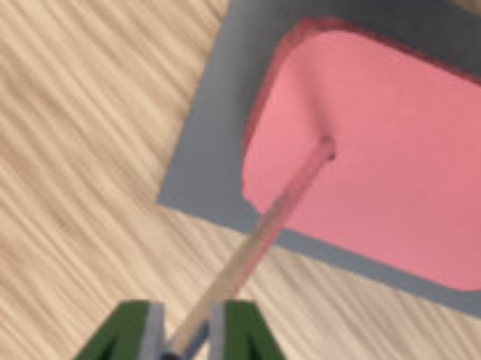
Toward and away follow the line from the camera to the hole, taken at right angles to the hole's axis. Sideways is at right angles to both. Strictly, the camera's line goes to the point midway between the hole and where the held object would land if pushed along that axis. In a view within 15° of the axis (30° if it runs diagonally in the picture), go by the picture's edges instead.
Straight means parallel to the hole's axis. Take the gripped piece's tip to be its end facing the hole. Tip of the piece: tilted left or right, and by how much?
Right by 15°
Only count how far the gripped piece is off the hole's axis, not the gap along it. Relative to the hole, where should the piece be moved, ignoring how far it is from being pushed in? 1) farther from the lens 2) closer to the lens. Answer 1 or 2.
1
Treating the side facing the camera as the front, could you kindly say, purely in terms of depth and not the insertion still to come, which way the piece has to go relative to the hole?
Toward the back
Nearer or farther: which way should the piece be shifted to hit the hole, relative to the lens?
Farther
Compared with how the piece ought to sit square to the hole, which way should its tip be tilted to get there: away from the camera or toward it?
Toward it
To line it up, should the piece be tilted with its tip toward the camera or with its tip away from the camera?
Tilt it 6° with its tip toward the camera.
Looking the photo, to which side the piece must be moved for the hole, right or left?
Left
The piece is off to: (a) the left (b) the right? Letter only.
b
